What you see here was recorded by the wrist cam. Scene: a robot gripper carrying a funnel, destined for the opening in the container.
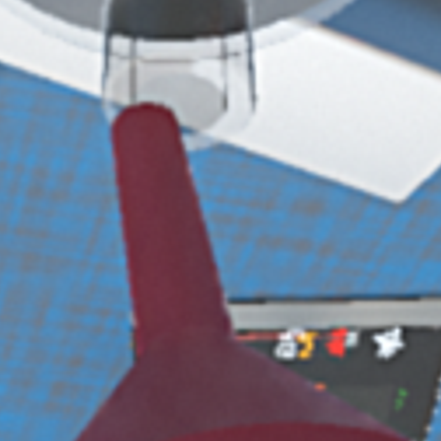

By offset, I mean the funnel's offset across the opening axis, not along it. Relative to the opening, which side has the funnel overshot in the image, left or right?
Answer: Left

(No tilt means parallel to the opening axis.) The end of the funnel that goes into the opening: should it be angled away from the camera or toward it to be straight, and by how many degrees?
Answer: Toward the camera, 10°

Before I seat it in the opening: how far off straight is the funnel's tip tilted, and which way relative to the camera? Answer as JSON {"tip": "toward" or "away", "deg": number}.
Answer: {"tip": "away", "deg": 10}

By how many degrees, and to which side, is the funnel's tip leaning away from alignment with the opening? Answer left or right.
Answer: 7 degrees, left

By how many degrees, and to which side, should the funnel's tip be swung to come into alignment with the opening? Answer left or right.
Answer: 7 degrees, right

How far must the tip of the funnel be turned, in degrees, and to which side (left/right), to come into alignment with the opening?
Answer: 7 degrees, right
